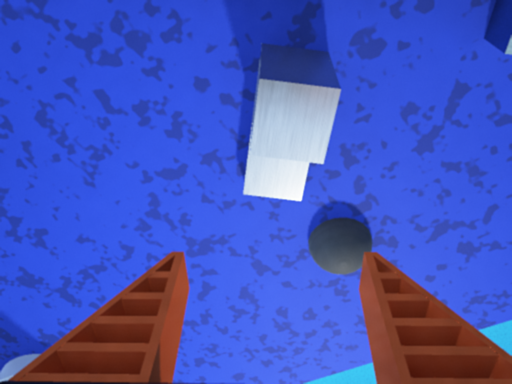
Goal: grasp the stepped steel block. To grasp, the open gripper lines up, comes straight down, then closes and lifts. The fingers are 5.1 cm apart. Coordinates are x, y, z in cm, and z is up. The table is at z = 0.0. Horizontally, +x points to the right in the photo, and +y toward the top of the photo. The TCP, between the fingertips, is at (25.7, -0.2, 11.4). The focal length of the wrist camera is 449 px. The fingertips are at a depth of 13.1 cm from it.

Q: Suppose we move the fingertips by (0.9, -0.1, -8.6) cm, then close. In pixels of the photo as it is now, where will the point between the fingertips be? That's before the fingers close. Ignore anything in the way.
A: (292, 137)

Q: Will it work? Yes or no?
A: Yes
